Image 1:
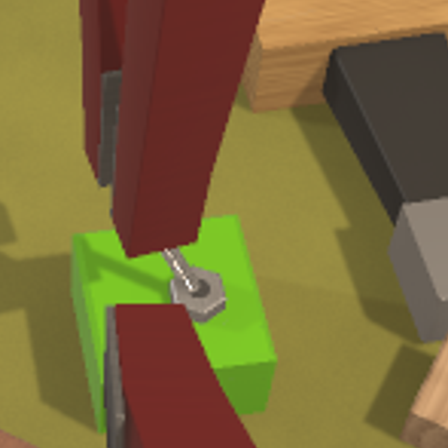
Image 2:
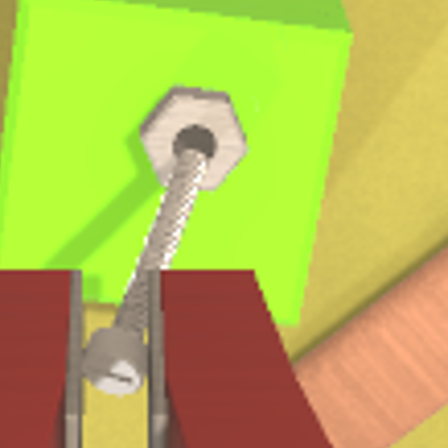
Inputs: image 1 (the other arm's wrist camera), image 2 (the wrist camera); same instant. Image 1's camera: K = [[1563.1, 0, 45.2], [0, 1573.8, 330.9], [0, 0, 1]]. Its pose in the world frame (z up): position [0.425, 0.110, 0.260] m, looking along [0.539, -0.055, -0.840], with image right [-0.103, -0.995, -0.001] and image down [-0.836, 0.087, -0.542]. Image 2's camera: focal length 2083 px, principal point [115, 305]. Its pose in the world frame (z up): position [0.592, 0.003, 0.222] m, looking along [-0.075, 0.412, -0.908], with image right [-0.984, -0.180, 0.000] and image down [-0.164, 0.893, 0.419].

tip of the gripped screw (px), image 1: [192, 286]
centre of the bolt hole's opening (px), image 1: [198, 288]
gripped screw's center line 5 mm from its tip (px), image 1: [180, 267]
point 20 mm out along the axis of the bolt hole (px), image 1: [208, 217]
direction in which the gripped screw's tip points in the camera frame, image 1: [0.46, 0.61, 0.64]
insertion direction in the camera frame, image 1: [0.00, 0.54, 0.84]
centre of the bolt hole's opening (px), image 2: [194, 146]
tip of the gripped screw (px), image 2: [194, 160]
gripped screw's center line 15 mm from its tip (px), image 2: [148, 277]
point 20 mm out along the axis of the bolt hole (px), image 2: [202, 230]
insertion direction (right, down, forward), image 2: [0.00, -0.42, 0.91]
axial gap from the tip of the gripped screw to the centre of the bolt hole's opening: 1 mm
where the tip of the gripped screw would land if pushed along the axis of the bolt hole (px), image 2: [193, 157]
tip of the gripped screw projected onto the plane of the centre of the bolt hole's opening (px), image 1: [192, 289]
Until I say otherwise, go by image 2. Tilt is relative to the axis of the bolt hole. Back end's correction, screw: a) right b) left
a
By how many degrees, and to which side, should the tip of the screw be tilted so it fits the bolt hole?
19° to the left
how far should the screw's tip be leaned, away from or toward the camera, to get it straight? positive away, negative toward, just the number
+23°
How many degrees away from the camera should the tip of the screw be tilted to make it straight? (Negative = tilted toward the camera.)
23°
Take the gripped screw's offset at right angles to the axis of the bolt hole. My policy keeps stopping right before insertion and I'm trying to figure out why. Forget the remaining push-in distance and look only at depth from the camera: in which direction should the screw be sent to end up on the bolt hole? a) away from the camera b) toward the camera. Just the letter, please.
b
